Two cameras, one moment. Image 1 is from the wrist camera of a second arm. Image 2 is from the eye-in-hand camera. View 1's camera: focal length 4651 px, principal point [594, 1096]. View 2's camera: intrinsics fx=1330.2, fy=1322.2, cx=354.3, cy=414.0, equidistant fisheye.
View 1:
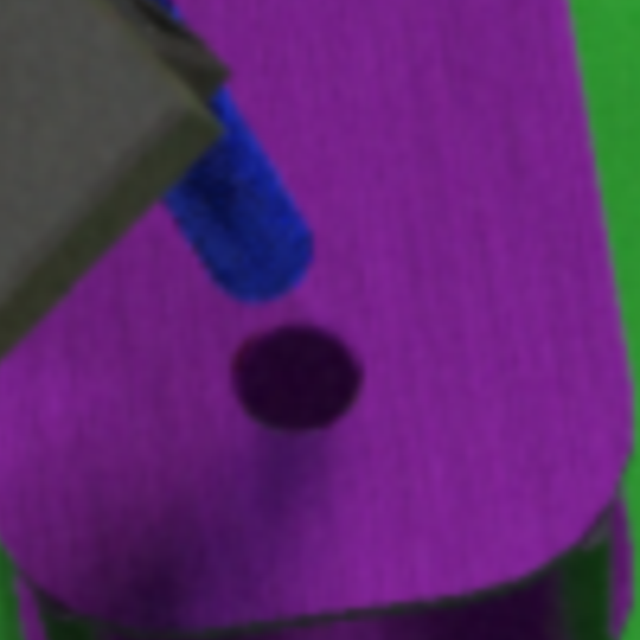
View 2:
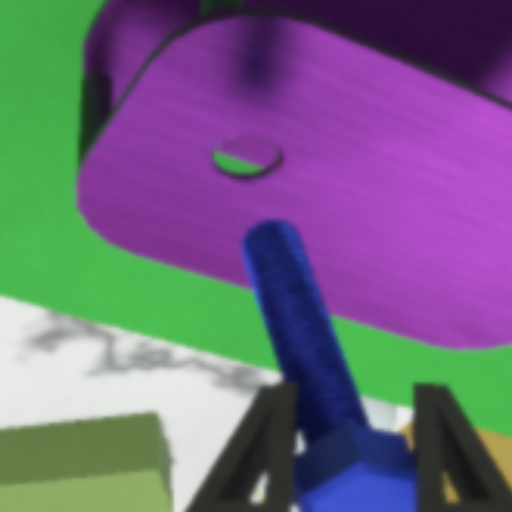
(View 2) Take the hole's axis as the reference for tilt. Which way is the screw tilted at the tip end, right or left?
Left
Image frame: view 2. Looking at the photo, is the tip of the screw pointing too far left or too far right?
It's pointing too far left.
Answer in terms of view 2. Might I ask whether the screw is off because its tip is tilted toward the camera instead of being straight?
No
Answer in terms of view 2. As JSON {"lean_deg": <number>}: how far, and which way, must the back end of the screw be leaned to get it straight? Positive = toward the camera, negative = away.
{"lean_deg": -9.7}
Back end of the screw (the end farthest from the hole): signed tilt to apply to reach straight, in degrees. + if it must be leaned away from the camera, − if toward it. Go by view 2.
9.7°
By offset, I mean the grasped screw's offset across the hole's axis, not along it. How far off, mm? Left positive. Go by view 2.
-2 mm
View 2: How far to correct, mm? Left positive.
2 mm
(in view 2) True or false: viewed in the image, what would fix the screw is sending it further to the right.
False
